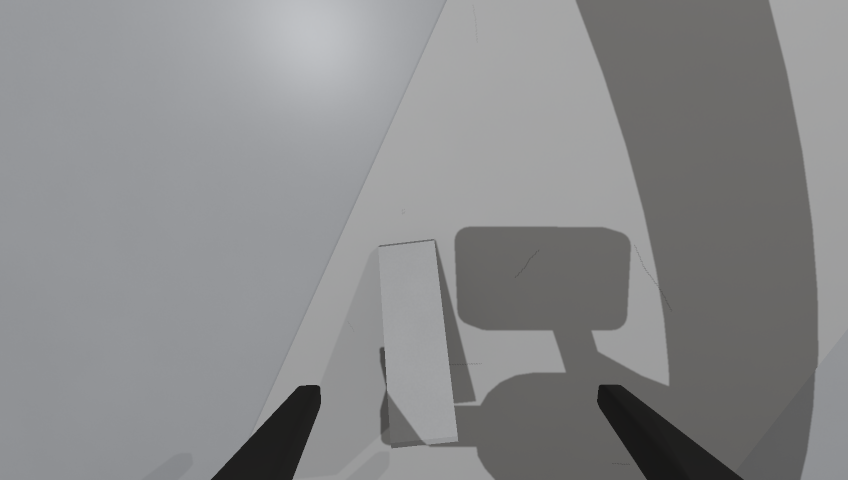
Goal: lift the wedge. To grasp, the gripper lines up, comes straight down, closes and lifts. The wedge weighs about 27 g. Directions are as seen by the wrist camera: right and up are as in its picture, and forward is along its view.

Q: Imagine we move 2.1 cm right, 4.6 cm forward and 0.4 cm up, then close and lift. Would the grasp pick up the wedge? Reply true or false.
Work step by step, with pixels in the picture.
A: Open fingertips: (405, 337) and (597, 336)
Their height above the table: 0.9 cm
Way in: a finger hits the wedge at (400, 368).
Answer: false

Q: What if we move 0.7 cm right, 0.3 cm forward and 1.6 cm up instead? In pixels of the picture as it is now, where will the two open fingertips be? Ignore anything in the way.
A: (348, 334) and (617, 334)

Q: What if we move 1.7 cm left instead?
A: (257, 394) and (534, 394)
